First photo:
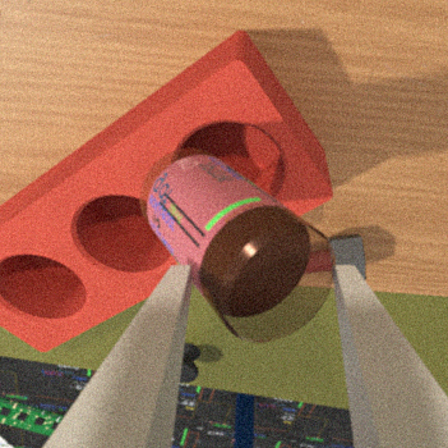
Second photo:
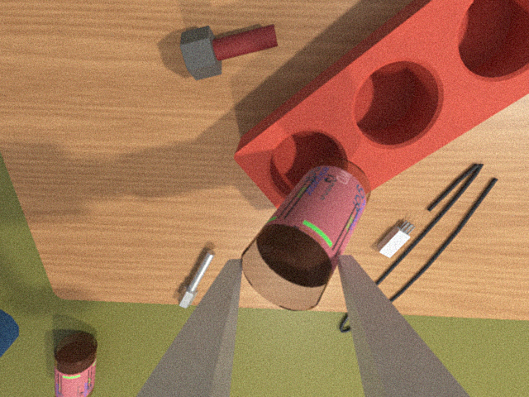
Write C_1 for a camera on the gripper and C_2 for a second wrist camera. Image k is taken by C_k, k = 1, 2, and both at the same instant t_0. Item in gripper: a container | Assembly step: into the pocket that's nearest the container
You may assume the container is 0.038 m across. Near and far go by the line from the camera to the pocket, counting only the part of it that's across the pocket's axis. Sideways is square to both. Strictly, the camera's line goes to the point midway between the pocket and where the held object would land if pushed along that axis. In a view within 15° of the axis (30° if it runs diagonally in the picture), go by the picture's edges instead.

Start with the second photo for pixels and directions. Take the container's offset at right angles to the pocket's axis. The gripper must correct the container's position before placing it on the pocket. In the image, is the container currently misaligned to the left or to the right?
To the right
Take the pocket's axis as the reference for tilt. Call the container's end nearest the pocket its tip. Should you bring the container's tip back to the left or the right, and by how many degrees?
The left, 30°
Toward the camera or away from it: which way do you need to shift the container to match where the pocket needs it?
Toward
